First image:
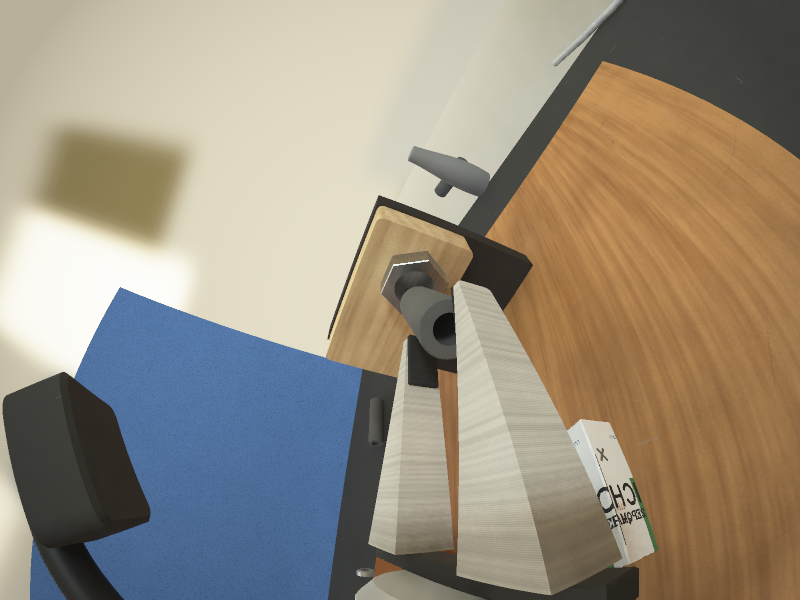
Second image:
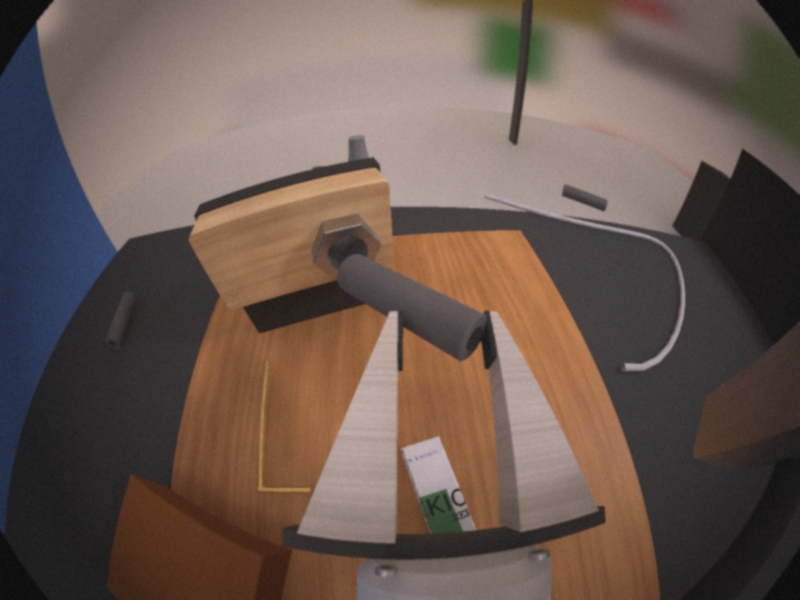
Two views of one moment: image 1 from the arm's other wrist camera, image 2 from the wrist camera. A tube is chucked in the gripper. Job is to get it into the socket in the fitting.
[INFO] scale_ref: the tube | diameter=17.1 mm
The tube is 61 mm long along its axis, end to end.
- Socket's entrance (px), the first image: (414,289)
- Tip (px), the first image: (418,305)
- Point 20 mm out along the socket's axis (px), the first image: (418,313)
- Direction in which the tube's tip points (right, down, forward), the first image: [-0.07, -0.09, 0.99]
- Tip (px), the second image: (353,272)
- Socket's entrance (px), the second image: (347,254)
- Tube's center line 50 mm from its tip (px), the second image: (445,323)
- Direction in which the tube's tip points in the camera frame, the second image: [-0.73, -0.40, 0.56]
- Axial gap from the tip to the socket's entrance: 12.5 mm
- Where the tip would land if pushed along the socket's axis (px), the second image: (347,256)
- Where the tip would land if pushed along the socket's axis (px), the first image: (416,290)

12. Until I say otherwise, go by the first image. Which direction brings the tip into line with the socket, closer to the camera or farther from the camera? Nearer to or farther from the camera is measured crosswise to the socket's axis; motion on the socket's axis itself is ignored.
Closer

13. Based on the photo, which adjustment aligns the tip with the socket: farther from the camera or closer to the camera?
Closer

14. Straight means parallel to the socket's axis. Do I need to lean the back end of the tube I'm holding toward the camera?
No.

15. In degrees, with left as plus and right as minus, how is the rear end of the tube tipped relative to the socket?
-7°

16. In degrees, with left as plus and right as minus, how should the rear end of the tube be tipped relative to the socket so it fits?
+7°
